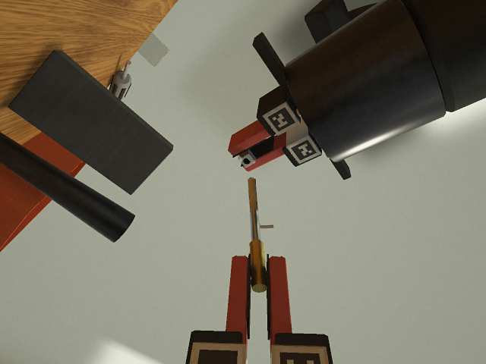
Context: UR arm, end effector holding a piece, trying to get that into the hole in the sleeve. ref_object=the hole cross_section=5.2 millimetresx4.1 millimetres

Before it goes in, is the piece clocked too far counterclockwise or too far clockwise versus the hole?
clockwise
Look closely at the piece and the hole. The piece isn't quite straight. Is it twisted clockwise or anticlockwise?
clockwise
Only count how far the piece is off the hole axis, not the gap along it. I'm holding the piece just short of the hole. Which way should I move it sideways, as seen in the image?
Left.
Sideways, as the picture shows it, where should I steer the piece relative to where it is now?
Further left
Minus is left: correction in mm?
-3.3 mm
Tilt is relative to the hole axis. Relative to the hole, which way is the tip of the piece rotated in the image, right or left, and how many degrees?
Left, 3 degrees
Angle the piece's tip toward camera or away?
toward
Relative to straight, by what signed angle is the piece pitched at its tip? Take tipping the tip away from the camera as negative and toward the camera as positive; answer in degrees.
-2°
